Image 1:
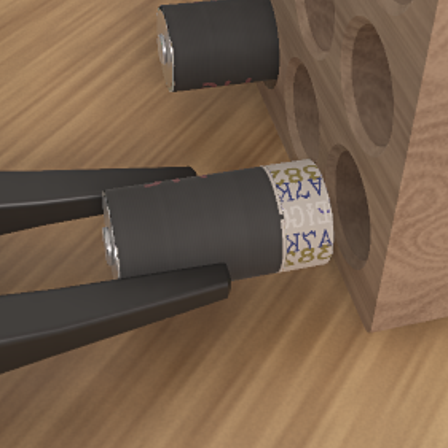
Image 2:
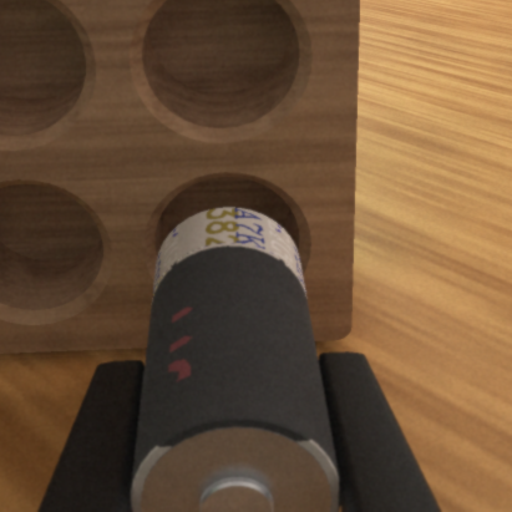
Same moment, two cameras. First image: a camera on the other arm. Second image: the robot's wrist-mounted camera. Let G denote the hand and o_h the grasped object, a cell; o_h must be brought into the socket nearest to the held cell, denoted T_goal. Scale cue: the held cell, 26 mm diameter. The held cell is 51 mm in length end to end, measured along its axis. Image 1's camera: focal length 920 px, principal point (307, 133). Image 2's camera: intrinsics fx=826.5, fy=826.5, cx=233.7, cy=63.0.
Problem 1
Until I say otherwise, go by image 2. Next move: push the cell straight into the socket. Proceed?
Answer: Yes. It's lined up and straight, so slide it straight in.
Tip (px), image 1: (316, 211)
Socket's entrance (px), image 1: (346, 206)
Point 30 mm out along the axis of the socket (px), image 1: (228, 226)
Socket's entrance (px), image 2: (227, 247)
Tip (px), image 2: (228, 270)
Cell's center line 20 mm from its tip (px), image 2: (230, 343)
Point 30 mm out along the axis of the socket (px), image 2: (231, 353)
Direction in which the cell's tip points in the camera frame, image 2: [-0.03, -0.34, 0.94]
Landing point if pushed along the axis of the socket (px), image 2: (227, 246)
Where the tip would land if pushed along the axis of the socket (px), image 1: (346, 206)
